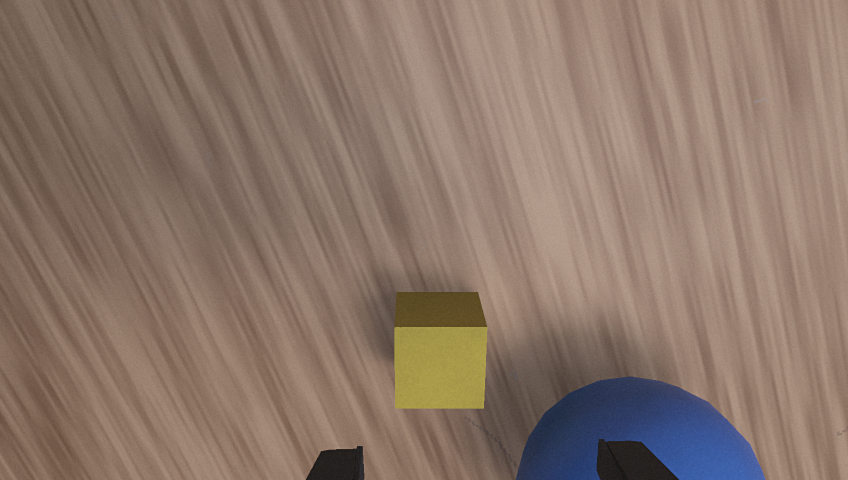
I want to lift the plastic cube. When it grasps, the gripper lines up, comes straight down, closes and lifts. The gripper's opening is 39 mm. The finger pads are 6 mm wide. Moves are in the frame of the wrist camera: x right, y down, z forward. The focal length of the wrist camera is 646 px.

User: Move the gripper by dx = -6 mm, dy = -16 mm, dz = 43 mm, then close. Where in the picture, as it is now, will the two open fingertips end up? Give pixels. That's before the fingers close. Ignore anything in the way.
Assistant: (356, 331) and (523, 326)

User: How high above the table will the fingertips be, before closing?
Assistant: 14 mm

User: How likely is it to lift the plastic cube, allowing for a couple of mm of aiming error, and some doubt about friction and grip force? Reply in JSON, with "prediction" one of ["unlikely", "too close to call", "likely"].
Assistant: {"prediction": "likely"}

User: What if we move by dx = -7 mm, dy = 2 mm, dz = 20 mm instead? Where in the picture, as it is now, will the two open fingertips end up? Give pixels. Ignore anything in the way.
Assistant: (340, 438) and (536, 432)

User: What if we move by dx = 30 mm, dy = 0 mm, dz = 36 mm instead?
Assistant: (513, 405) and (687, 400)

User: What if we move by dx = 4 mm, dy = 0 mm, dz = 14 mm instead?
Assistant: (394, 436) and (601, 430)

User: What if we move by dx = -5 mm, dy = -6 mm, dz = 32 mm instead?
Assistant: (356, 382) and (535, 377)
